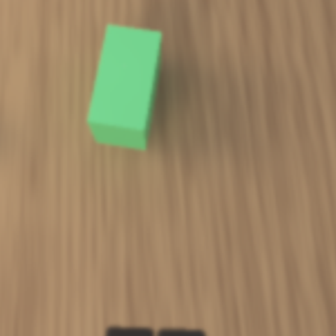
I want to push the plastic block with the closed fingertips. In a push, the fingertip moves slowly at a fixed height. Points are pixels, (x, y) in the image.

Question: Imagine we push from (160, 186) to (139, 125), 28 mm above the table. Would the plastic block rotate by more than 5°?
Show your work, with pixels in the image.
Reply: In the image, it goes mostly up.
The center of mass is at (127, 89). Projected to the push's height, it's at (126, 83).
The push's line passes through the center of mass.
Pushing up, through the center of mass, slides it with almost no turn.
Answer: No
